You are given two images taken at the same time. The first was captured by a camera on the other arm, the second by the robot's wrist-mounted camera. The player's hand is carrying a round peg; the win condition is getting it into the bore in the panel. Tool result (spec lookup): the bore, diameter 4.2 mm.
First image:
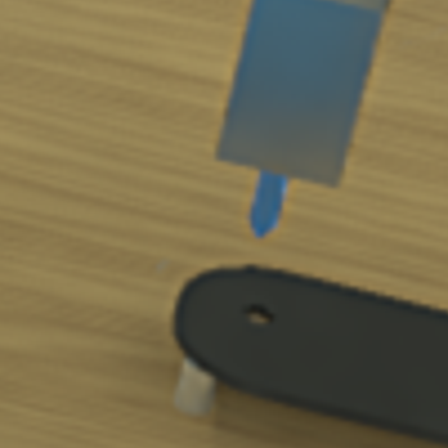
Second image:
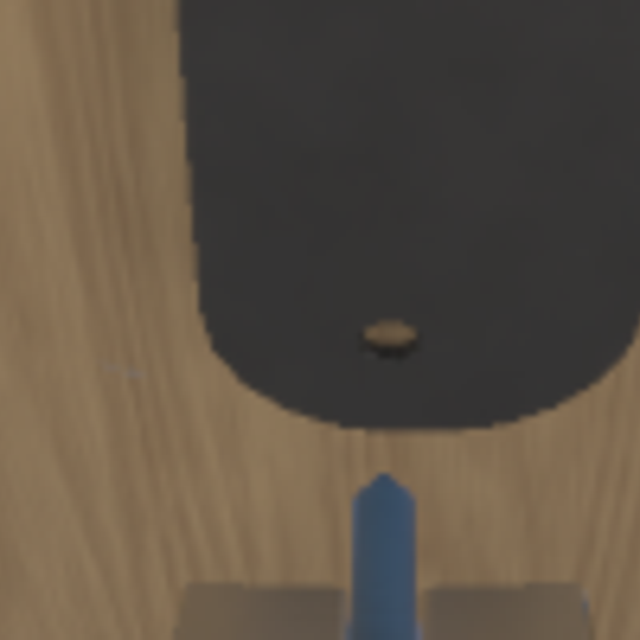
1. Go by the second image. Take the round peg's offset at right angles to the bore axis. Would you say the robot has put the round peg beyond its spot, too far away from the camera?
Yes
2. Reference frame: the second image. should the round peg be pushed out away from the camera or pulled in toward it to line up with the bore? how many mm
pulled in toward the camera, 2.6 mm
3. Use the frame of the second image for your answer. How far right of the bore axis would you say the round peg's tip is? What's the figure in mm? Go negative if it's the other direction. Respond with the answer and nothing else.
-0.5
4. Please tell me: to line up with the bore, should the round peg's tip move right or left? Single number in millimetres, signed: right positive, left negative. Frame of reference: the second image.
0.5
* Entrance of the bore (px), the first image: (259, 313)
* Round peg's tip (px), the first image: (259, 236)
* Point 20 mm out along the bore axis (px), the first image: (291, 188)
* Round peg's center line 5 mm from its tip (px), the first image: (267, 204)
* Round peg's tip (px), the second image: (383, 476)
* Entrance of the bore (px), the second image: (390, 342)
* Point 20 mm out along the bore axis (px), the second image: (392, 549)
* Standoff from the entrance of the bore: 11.5 mm
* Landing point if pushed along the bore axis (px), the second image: (383, 364)
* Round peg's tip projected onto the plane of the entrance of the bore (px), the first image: (241, 306)
